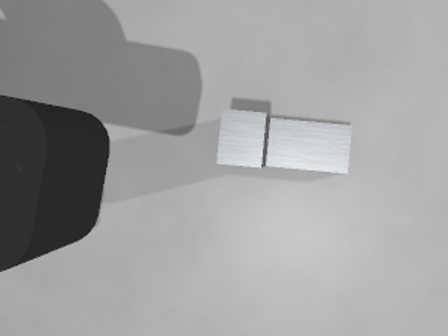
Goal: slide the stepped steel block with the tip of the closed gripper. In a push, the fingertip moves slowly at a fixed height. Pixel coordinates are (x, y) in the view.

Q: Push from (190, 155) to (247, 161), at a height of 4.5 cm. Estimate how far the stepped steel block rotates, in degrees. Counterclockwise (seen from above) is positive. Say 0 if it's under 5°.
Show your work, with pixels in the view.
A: In the view, it goes mostly right.
The center of mass is at (269, 141).
The push's line passes below the center of mass.
Pushing right, below the center of mass, turns it counterclockwise.
Answer: 17
